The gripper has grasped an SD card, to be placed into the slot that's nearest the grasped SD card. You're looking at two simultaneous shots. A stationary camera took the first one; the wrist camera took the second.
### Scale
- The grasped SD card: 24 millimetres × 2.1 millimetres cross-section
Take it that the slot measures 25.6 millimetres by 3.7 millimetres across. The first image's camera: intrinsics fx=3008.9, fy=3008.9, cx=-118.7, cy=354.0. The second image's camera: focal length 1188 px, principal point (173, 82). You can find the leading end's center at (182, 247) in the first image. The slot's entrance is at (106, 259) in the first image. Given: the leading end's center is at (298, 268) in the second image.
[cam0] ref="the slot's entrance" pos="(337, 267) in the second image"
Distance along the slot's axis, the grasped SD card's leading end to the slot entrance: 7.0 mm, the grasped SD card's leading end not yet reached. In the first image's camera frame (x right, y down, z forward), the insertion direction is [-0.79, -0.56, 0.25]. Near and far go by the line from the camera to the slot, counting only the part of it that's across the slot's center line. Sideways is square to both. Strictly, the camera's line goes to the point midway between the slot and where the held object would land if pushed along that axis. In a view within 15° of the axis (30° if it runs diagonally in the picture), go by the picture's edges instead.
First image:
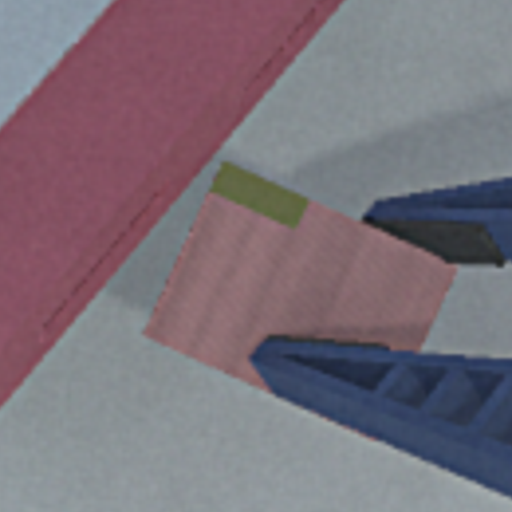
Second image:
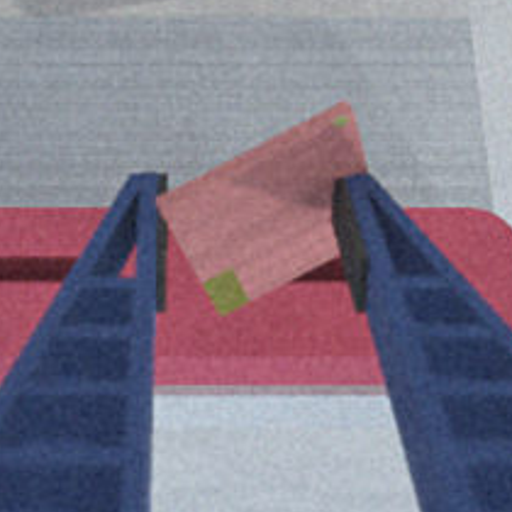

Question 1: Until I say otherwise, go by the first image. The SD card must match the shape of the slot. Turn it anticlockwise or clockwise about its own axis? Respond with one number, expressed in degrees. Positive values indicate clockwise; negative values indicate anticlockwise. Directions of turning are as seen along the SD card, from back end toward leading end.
25
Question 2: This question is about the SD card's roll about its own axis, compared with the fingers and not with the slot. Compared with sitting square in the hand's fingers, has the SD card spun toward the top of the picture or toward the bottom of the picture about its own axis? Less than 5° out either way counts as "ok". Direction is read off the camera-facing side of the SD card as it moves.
Down
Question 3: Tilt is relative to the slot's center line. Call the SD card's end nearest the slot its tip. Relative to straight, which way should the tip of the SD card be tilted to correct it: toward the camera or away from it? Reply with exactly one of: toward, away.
away
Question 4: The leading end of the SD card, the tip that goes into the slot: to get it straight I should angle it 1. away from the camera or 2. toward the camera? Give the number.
1
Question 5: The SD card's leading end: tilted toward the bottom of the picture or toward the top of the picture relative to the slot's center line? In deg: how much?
10° down
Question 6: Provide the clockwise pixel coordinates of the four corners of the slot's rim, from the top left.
(166, 182), (163, 196), (44, 337), (47, 324)
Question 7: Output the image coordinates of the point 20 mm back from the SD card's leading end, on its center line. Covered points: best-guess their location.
(329, 314)
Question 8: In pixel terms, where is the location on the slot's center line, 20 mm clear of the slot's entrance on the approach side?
(237, 349)
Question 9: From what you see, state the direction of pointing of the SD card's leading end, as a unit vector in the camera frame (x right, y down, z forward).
[-0.91, -0.42, 0.06]
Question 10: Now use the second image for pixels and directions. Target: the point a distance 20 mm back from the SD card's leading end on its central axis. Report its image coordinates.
(272, 202)
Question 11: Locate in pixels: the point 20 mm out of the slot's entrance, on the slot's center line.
(357, 218)
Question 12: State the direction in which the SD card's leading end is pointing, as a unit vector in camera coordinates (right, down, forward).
[0.24, 0.52, 0.82]
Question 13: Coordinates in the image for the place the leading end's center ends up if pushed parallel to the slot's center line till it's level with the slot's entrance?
(293, 283)
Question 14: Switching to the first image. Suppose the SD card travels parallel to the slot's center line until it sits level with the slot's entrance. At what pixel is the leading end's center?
(136, 216)
